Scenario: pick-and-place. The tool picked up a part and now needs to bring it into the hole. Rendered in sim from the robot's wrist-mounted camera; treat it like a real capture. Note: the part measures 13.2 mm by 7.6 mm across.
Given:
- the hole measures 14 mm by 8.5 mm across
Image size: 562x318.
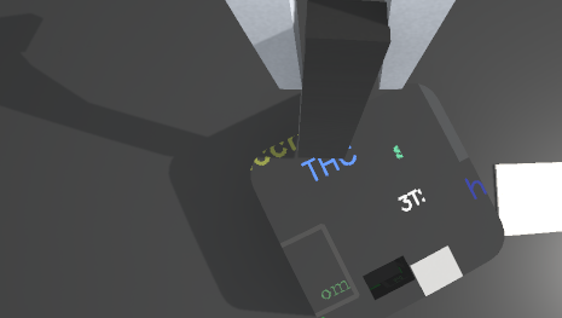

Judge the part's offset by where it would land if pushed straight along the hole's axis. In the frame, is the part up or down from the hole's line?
It's up from the line in the frame.
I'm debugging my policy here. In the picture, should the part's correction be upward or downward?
Downward
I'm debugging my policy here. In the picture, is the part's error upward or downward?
Upward
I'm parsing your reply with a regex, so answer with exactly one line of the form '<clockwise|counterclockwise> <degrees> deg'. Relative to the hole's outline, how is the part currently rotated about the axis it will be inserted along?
clockwise 27 deg
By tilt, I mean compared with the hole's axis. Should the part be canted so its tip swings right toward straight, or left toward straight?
Right
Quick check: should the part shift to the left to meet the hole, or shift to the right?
It should shift to the right.
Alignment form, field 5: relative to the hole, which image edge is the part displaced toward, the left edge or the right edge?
Left edge
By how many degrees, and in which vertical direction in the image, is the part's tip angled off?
7° down
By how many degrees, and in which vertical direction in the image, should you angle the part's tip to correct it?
7° up
